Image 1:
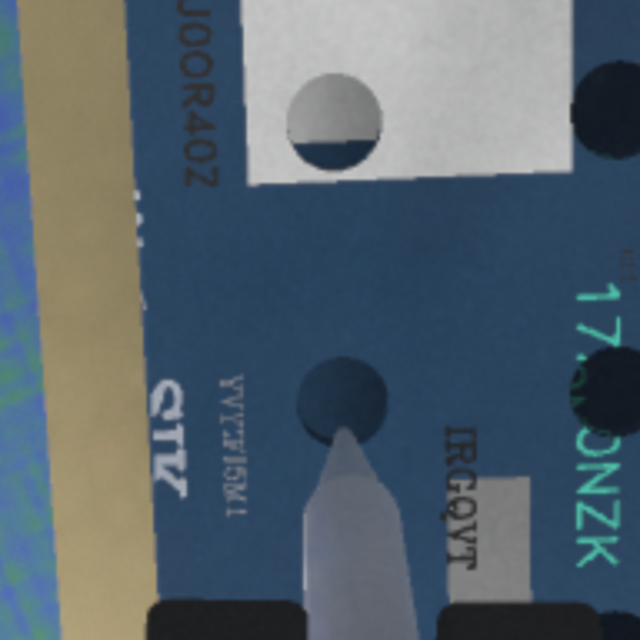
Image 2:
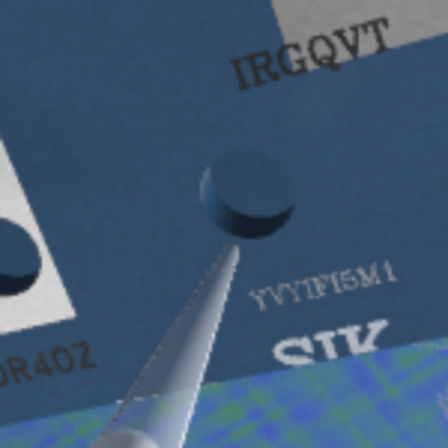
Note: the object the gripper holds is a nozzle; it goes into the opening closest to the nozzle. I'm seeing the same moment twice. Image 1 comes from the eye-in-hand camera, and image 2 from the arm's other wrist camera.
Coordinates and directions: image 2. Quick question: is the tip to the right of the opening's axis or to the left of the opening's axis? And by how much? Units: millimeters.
Right, 0.7 mm
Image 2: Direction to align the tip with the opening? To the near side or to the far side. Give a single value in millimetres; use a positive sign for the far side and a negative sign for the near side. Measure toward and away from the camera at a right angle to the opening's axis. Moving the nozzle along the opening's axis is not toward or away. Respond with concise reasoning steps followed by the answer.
Tip at (231, 250), opening at (247, 195)
Gap along the axis ≈ 8.2 mm
Pushed straight in, it lands at (258, 193)
Its miss has a component of 6.1 px to the near side
Scale that way ≈ 11.2 px/mm
Offset = 6.1 / 11.2 = 0.5 mm
=> 0.5
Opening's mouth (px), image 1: (342, 402)
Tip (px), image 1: (344, 434)
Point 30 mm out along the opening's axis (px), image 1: (350, 487)
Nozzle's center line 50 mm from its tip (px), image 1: (358, 605)
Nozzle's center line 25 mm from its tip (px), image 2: (142, 442)
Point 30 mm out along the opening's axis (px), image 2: (142, 417)
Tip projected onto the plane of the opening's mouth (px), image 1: (342, 413)
